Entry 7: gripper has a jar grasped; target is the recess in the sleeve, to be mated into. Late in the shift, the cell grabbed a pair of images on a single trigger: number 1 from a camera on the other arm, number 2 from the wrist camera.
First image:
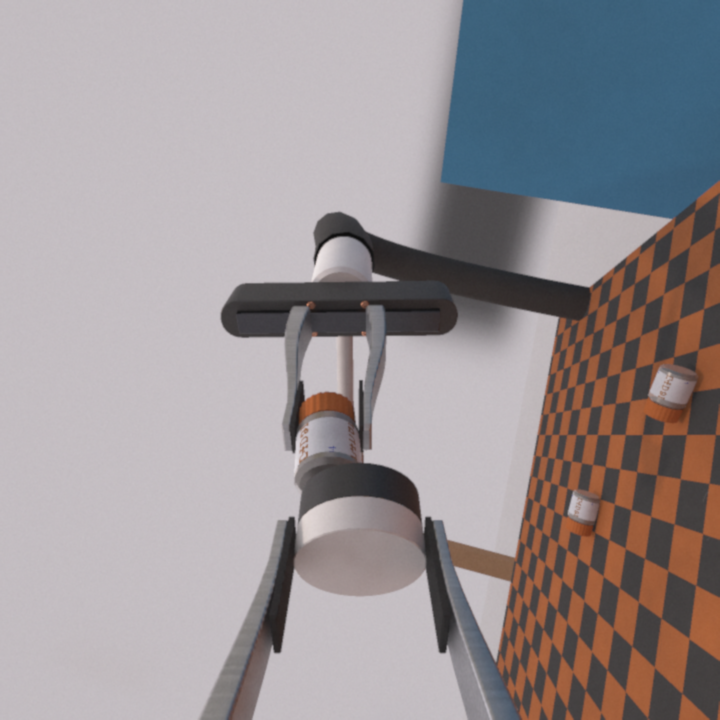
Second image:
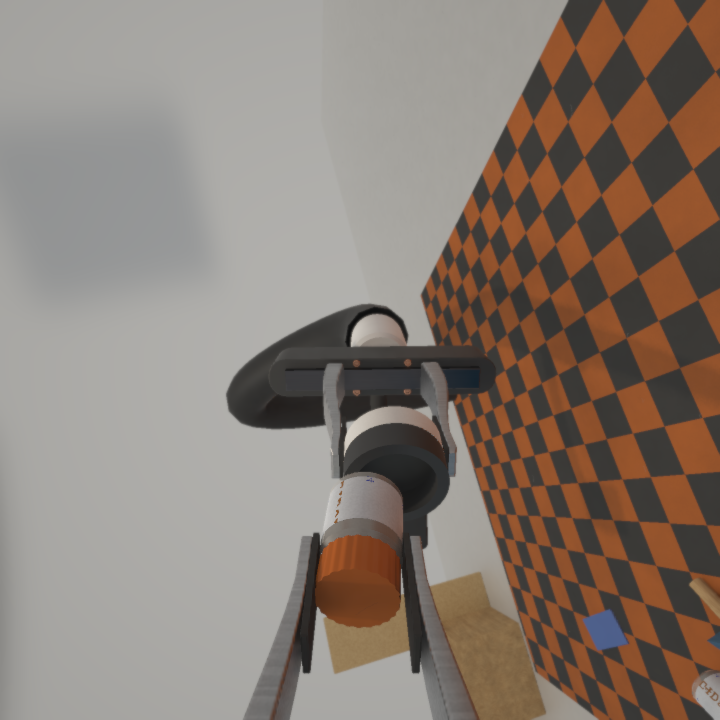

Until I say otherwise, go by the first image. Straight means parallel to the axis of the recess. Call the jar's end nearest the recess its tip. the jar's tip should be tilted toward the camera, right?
no
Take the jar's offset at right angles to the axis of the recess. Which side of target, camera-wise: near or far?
Far.
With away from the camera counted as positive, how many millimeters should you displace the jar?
-5.7 mm
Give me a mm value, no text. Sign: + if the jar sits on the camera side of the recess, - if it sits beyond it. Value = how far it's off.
-5.7
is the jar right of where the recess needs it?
no
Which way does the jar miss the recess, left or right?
left
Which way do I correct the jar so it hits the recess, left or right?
right
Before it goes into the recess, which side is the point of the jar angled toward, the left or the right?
It's angled toward the right.
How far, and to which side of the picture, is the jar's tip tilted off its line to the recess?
4° to the right
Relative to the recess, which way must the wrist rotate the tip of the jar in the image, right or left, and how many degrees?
Left, 4 degrees
